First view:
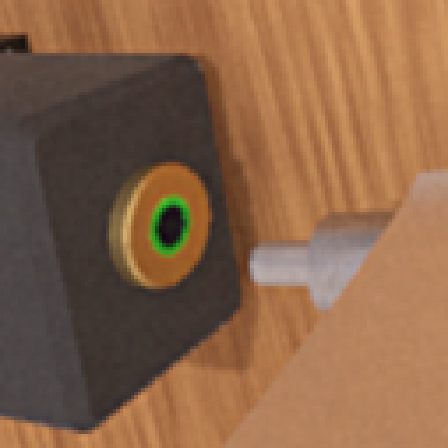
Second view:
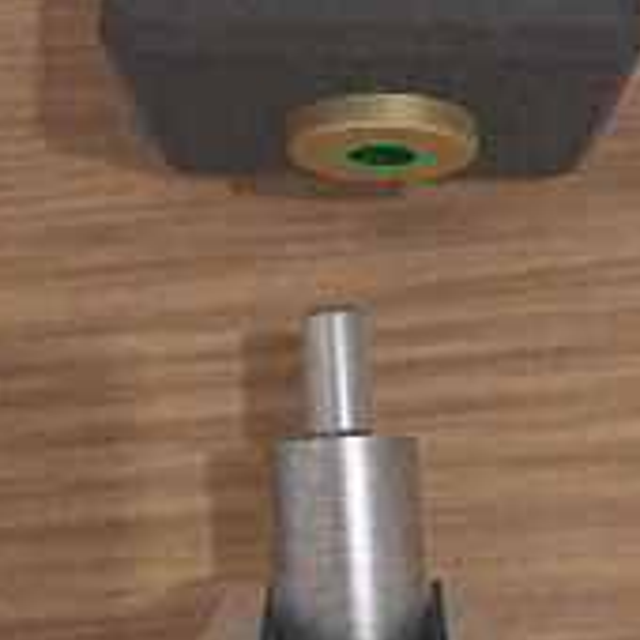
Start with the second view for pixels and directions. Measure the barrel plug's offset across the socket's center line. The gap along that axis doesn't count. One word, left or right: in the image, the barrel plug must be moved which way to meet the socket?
right
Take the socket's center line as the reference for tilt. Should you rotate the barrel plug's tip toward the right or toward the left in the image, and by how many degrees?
Toward the right, 4°
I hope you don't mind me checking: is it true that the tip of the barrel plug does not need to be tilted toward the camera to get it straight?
Yes
